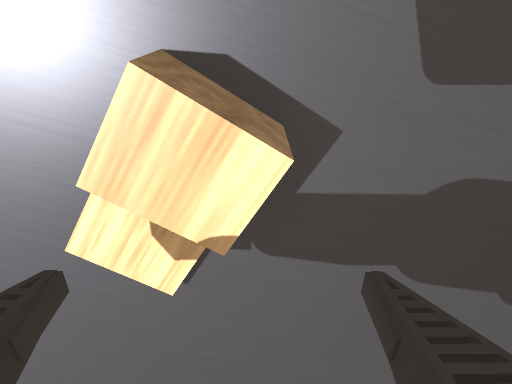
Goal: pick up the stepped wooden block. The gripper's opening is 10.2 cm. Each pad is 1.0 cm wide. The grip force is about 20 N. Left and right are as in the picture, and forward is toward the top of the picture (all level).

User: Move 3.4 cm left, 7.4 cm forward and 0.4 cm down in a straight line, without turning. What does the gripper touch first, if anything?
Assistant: Nothing
